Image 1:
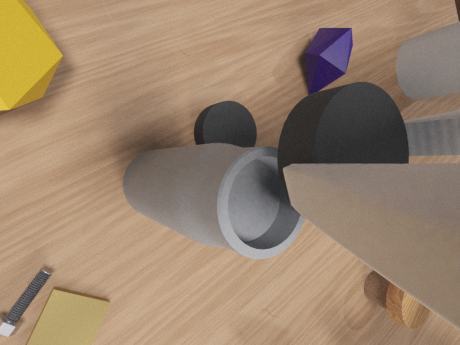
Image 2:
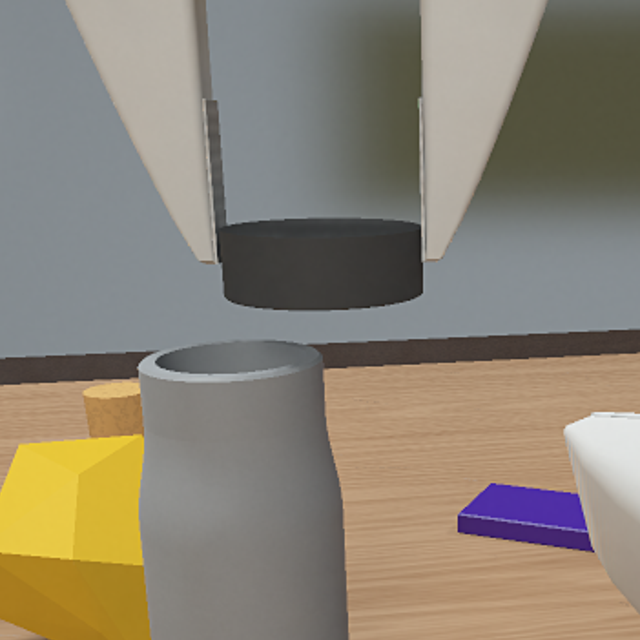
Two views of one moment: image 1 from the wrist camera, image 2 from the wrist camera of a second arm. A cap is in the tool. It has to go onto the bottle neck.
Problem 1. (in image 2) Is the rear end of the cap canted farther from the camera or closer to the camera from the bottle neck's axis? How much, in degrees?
Closer, 1 degree
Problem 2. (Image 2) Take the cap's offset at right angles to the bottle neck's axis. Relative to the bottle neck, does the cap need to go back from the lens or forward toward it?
Forward toward the lens, 5.5 mm.
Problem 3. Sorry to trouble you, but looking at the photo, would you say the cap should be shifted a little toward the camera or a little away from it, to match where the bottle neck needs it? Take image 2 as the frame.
toward
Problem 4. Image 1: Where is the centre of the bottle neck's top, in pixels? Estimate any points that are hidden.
[267, 202]
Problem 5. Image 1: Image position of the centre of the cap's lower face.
[327, 158]
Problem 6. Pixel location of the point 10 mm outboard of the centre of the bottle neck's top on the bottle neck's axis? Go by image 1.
[291, 207]
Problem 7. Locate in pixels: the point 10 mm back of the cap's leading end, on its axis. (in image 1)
[358, 157]
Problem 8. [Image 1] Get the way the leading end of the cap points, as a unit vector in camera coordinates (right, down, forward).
[-0.52, -0.04, 0.86]
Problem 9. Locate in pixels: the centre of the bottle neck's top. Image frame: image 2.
[231, 357]
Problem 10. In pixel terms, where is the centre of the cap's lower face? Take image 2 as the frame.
[325, 293]
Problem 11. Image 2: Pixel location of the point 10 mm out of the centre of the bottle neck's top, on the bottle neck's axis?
[228, 303]
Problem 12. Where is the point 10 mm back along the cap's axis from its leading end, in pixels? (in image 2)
[322, 240]
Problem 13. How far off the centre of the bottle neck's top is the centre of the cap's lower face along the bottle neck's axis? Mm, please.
10.4 mm
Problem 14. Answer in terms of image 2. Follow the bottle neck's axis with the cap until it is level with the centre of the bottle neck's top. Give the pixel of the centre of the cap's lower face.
[327, 346]
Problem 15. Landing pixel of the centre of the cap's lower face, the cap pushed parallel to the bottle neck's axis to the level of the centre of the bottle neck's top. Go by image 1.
[302, 158]
